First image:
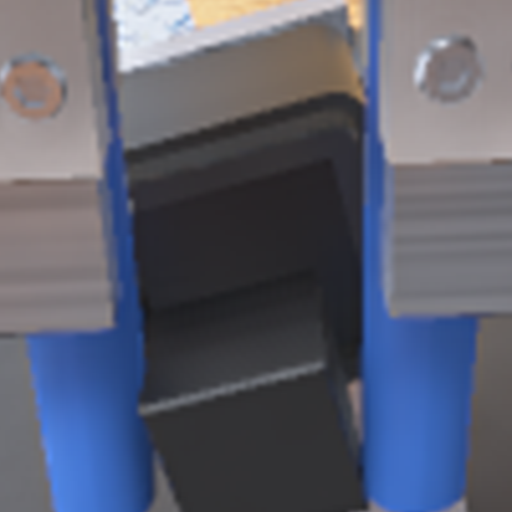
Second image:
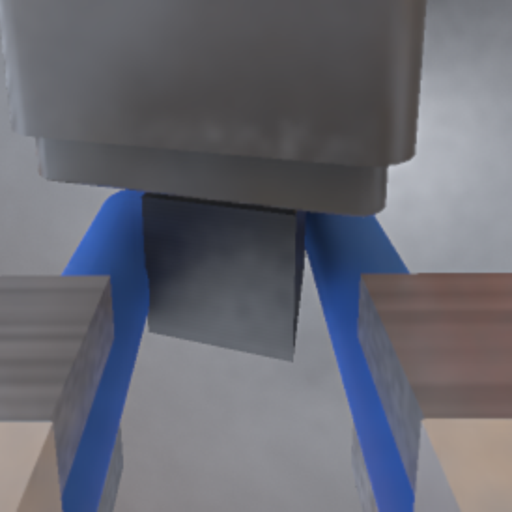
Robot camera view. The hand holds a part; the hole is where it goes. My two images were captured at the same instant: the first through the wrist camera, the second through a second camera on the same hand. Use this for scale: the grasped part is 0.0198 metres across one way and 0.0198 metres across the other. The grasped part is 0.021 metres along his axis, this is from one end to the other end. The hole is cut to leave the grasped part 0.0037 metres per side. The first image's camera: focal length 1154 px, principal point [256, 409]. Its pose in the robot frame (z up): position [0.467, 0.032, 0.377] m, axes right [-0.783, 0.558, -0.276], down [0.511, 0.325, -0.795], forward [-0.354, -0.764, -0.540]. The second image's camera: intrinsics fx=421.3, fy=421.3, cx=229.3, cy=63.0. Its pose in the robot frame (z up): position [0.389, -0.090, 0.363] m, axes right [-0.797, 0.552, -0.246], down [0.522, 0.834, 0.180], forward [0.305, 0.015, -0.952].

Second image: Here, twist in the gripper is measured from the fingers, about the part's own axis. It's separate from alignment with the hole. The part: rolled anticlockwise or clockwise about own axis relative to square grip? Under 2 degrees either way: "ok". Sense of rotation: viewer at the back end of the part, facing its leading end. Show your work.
Across its leading end, its midline runs from [173, 162] to [299, 174]
Square in the fingers, that would run from [169, 168] to [298, 168]
So it's rolled about 14° anticlockwise
Answer: anticlockwise

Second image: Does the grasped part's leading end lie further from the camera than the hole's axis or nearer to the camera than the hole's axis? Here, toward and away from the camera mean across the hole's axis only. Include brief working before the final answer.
The second image: leading end at [234, 168], hole at [233, 134]
The first image: leading end at [253, 358], hole at [250, 289]
Let g be the gap along the axis, d the offset away from the second image's camera, and s the offset to the right in the second image
s ≈ 0.0 mm
In the second image it looks 4.8 mm out along the axis: 0.94 g - 0.35 d = 4.8
In the first image it looks 8.3 mm out along the axis: 0.47 g + 0.88 d = 8.3
Solving: g = 7.2 mm, d = 5.6 mm
Answer: further

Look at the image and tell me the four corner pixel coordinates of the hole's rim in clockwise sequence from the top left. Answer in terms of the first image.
[107, 220], [331, 157], [383, 352], [179, 404]

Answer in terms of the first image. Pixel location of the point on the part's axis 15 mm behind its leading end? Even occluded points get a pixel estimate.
[256, 429]

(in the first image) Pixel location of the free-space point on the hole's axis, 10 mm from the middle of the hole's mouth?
[252, 329]

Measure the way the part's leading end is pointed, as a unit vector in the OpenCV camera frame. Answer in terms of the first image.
[-0.02, -0.56, 0.83]

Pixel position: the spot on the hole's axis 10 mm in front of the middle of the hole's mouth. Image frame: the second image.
[234, 205]

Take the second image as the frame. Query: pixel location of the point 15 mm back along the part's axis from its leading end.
[234, 260]

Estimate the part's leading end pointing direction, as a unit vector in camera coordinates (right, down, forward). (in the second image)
[-0.01, -0.98, -0.18]

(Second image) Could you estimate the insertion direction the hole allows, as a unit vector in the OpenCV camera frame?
[-0.01, -0.98, -0.18]

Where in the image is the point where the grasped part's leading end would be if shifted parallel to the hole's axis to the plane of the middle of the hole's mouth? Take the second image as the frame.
[233, 121]

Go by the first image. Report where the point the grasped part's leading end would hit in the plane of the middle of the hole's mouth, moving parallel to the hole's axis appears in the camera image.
[252, 328]
